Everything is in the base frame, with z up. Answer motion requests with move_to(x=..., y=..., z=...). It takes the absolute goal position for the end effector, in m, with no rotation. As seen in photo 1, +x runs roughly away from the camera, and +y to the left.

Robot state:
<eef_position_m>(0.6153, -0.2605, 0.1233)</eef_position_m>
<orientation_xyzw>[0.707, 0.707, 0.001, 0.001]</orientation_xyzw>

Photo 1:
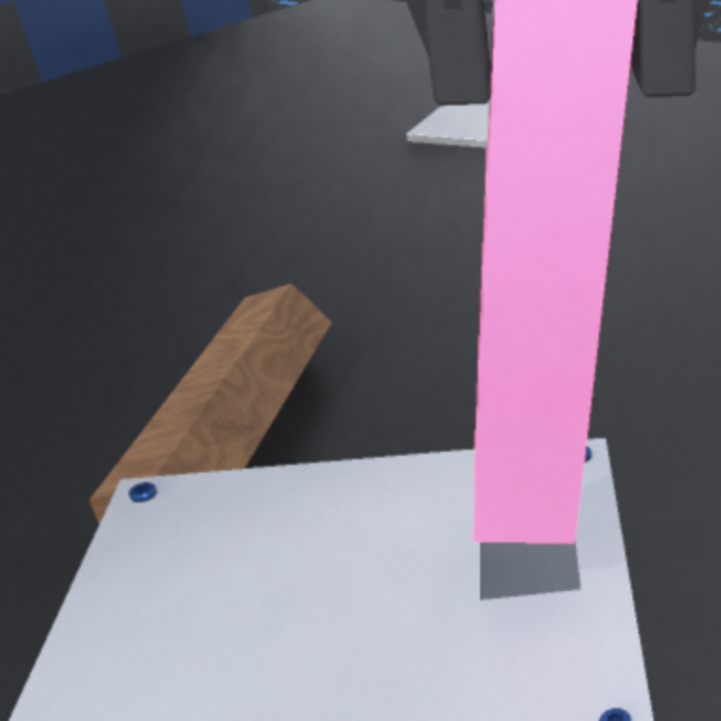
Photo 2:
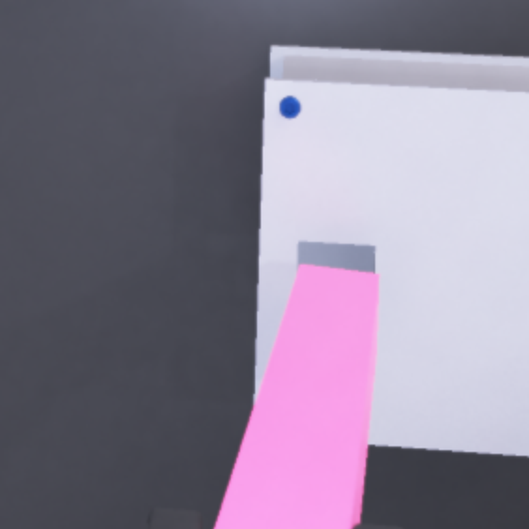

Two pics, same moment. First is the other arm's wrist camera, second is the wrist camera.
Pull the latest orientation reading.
[0.707, 0.707, 0.001, 0.001]
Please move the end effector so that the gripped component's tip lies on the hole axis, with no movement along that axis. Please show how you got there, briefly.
Now at (0.6153, -0.2605, 0.1233)
Move by (-0.0002, -0.0001, 0.0000)
x: 0.6153 - 0.0002 = 0.6151
y: -0.2605 - 0.0001 = -0.2606
z: 0.1233 + 0.0000 = 0.1233
Answer: move_to(x=0.6151, y=-0.2606, z=0.1233)
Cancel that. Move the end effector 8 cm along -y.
move_to(x=0.6153, y=-0.3405, z=0.1233)
